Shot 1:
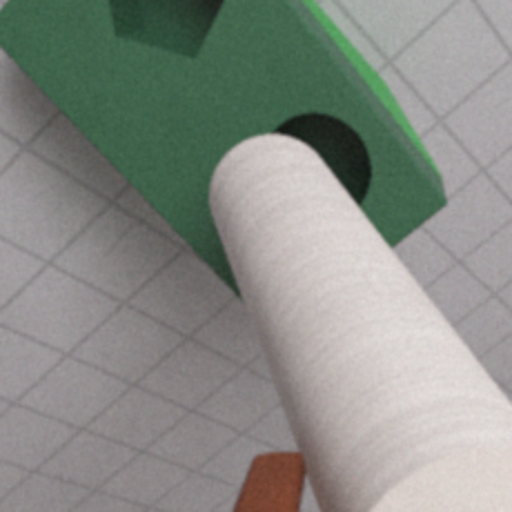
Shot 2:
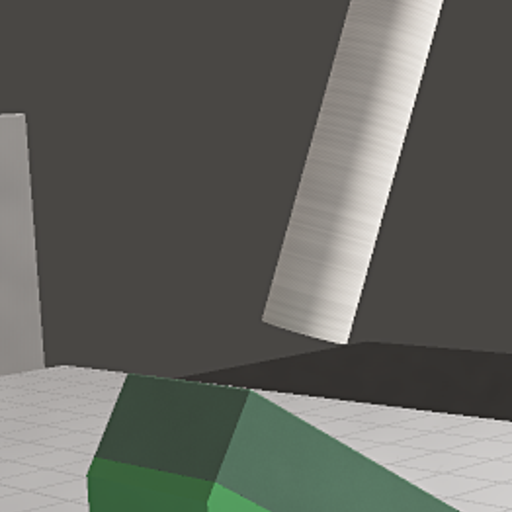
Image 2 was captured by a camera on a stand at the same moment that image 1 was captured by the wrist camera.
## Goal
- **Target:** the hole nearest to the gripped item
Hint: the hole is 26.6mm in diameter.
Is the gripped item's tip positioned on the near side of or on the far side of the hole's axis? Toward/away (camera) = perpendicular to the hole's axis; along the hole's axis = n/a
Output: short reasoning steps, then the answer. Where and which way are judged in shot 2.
Shot 2: tip at (304, 331), hole at (269, 419)
Shot 1: tip at (272, 197), hole at (316, 170)
Let g be the gap along the axis, d the offset away from shot 2's camera, and s the offset to the right in shot 2
s ≈ 0.5 mm
In shot 2 it looks 27.8 mm out along the axis: 0.98 g - 0.18 d = 27.8
In shot 1 it looks -6.5 mm across the axis (right is positive): -0.92 d - 0.38 s = -6.5
Solving: g = 29.6 mm, d = 6.9 mm
Answer: Far side
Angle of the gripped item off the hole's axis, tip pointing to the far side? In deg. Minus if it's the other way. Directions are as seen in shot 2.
+17
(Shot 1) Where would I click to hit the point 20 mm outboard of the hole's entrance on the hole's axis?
(308, 190)
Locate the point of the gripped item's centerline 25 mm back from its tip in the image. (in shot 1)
(296, 240)
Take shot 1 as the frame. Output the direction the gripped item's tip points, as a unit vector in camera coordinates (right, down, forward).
[-0.30, -0.53, 0.79]
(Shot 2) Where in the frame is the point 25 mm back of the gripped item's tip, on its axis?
(326, 250)
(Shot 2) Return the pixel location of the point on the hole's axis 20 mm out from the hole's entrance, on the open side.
(293, 355)
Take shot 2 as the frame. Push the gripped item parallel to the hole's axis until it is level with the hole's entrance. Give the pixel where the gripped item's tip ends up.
(269, 423)
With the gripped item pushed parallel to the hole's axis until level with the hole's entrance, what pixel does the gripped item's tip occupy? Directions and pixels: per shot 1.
(287, 168)
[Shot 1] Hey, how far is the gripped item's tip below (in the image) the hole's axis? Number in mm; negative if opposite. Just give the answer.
-0.6
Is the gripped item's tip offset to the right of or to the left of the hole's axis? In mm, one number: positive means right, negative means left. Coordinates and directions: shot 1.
-6.8
